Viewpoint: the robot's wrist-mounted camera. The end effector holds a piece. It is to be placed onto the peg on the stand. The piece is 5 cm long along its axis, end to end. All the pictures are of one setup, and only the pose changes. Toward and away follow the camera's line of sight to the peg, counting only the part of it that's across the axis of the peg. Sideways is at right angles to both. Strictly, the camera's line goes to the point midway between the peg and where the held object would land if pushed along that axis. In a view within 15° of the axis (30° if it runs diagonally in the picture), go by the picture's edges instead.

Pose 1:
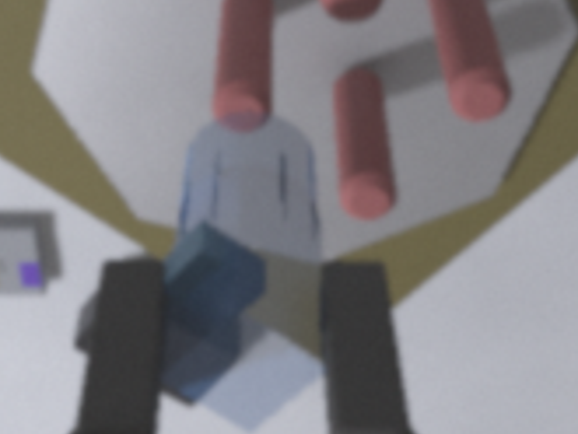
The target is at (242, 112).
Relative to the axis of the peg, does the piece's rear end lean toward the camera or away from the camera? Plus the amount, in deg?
0 degrees

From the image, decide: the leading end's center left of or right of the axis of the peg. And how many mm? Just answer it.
right, 1.9 mm

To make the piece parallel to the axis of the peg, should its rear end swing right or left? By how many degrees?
0 degrees
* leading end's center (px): (250, 165)
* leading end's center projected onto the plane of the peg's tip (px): (253, 97)
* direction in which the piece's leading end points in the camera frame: [0.03, -0.58, 0.81]

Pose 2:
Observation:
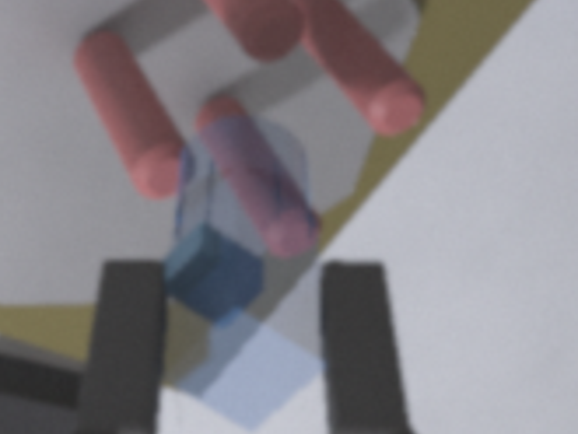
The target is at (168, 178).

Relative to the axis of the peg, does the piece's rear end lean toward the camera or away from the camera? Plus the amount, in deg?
toward, 12 degrees

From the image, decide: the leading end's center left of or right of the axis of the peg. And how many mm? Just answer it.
right, 11.7 mm

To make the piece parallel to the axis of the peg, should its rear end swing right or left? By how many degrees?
right, 18 degrees
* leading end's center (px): (244, 170)
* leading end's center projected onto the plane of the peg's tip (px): (235, 157)
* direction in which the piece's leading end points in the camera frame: [0.01, -0.56, 0.83]

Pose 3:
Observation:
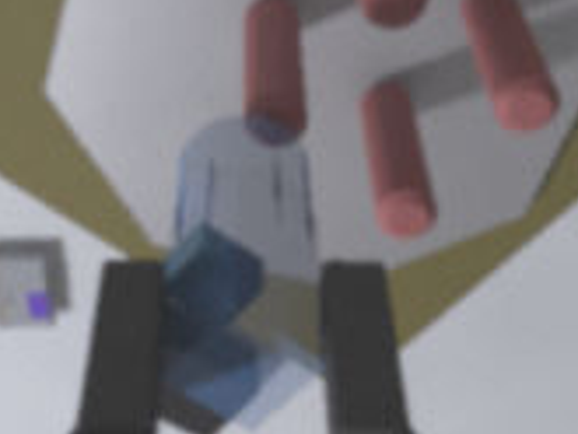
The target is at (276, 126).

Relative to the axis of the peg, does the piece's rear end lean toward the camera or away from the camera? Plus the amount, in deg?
0 degrees

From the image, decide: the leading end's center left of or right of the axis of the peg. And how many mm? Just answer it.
left, 5.7 mm

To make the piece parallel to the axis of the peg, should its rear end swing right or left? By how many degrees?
0 degrees
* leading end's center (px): (244, 170)
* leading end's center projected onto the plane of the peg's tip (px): (244, 138)
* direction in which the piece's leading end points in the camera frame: [0.01, -0.56, 0.83]

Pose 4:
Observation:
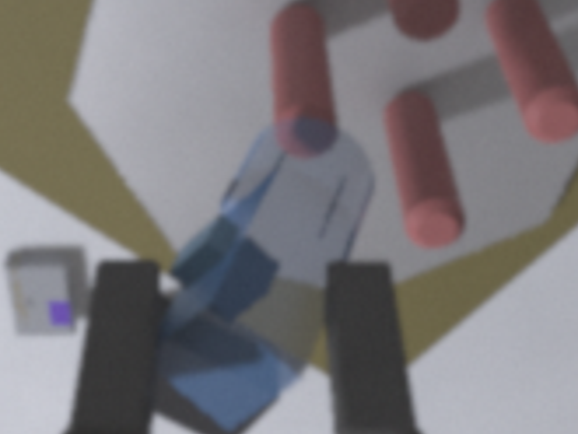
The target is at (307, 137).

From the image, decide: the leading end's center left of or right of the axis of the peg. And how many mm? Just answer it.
0.0 mm

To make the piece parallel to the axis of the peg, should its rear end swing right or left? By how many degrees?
right, 17 degrees
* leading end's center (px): (310, 173)
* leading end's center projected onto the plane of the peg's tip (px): (307, 137)
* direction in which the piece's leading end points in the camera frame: [0.29, -0.54, 0.79]
